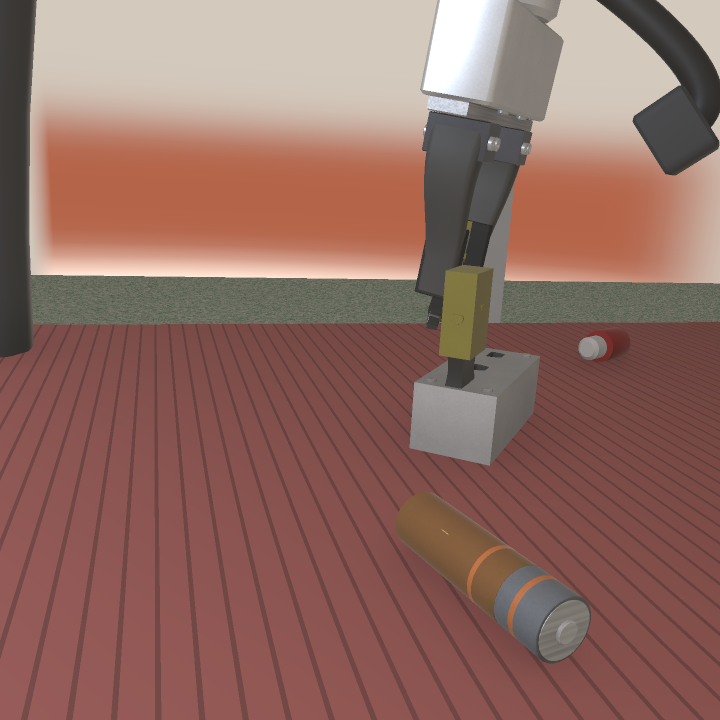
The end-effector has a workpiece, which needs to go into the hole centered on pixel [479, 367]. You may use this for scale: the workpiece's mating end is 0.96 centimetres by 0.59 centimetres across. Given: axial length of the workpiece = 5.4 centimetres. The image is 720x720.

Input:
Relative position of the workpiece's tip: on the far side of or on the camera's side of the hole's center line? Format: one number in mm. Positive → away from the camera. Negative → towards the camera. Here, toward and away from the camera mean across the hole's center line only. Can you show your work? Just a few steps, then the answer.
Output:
Tip at (431, 327), hole at (479, 367)
Gap along the axis ≈ 10.4 mm
Pushed straight in, it lands at (430, 347)
Its miss has a component of 15.8 px away from the camera
Scale that way ≈ 0.52 px/mm
Offset = 15.8 / 0.52 = 30.4 mm
So: 30.4
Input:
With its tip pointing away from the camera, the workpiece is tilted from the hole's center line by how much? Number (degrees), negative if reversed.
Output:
-29
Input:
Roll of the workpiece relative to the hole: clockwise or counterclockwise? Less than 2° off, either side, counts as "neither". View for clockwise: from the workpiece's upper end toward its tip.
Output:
counterclockwise
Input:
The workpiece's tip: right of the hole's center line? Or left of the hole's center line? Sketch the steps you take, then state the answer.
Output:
Tip at (431, 327), hole at (479, 367)
Gap along the axis ≈ 10.4 mm
Pushed straight in, it lands at (430, 347)
Its miss has a component of 50.5 px left
Scale that way ≈ 2.12 px/mm
Offset = 50.5 / 2.12 = 23.8 mm
So: left
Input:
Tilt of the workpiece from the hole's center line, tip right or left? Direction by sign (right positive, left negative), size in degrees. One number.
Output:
-9
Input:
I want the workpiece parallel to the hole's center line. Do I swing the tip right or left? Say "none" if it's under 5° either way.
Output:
right
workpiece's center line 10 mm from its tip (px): (436, 308)
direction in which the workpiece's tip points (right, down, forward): [-0.27, 0.94, -0.21]
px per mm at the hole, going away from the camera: 0.6
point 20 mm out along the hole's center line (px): (483, 324)
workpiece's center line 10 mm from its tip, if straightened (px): (433, 307)
